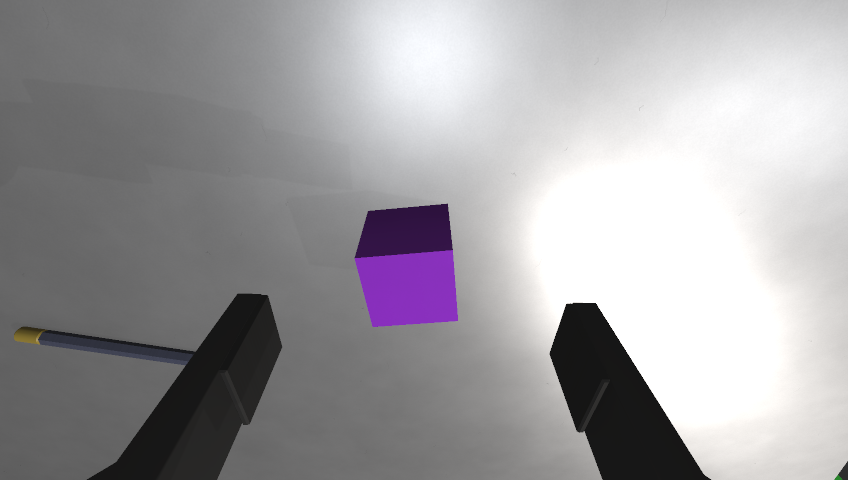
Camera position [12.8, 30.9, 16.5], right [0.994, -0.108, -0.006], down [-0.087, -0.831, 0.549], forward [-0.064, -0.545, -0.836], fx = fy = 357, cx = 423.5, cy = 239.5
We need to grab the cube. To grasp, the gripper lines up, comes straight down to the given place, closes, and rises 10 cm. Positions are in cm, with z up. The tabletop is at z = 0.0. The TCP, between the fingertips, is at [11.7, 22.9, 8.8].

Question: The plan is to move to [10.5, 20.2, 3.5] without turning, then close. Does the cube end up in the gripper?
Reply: Yes.

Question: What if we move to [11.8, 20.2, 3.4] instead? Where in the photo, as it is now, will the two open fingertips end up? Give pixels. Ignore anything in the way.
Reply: [338, 275] and [518, 280]

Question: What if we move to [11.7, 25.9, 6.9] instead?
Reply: [266, 204] and [546, 213]
